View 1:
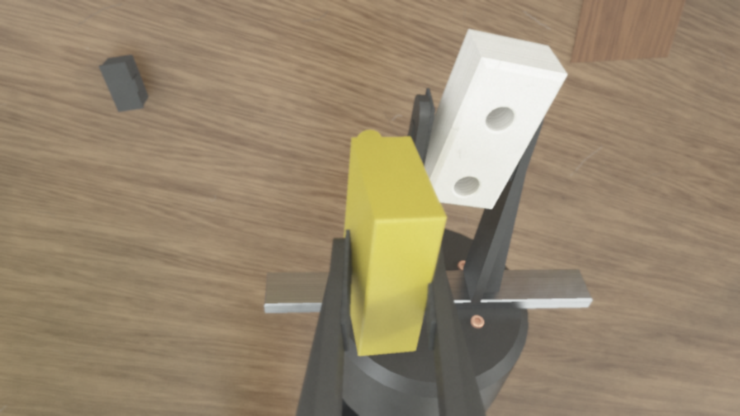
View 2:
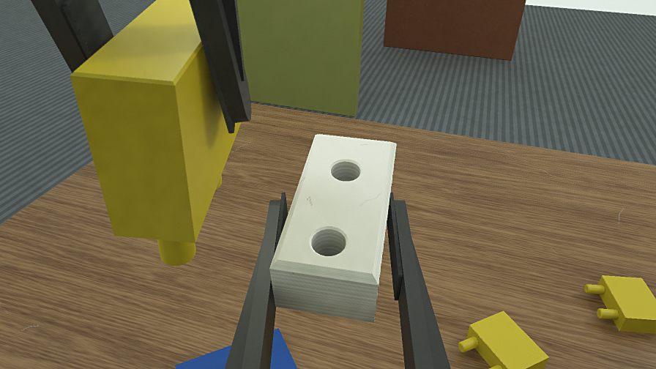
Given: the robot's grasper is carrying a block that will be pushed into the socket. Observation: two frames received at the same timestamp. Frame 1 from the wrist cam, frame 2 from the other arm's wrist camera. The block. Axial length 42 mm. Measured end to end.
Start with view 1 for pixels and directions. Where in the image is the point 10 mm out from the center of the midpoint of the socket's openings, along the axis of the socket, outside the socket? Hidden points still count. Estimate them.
(491, 180)
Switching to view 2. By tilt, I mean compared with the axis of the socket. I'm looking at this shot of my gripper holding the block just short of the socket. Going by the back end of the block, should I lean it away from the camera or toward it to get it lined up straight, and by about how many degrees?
Toward the camera, 4°
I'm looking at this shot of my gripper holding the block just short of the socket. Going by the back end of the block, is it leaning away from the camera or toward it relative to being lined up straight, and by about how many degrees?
Away from the camera, 4°
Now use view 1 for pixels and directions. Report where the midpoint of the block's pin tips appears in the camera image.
(364, 177)
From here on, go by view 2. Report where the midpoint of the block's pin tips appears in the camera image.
(194, 216)
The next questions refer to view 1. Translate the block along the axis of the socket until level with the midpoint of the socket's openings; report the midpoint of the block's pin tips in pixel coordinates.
(364, 173)
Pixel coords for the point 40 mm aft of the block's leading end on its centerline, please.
(395, 287)
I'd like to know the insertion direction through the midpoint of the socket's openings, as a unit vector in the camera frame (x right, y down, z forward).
[-0.08, -0.70, 0.71]
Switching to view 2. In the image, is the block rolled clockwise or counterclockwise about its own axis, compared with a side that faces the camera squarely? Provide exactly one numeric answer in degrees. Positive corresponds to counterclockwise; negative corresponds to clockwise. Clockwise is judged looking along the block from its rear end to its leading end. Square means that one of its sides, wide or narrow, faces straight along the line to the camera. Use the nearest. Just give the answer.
-20
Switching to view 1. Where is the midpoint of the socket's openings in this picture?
(482, 155)
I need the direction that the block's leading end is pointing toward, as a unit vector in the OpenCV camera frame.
[-0.17, -0.62, 0.76]
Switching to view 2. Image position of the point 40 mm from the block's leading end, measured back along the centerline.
(172, 38)
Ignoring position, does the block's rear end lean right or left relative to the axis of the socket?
Right
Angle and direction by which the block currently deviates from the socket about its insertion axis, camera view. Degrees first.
8° counterclockwise
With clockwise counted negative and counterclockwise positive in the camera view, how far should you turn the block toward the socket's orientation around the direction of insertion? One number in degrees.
-8°
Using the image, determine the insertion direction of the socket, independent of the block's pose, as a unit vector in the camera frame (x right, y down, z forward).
[0.01, 0.73, 0.69]
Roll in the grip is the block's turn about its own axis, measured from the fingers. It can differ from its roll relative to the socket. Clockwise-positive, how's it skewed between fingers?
+7°
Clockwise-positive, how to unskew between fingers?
-7°
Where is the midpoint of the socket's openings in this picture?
(337, 202)
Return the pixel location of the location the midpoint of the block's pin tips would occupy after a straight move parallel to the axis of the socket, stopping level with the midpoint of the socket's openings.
(196, 222)
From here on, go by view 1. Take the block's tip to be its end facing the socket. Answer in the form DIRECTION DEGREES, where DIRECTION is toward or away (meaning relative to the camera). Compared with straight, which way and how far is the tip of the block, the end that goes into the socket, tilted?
away 4
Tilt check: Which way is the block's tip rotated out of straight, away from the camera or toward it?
The tip is rotated 4° away from the camera.
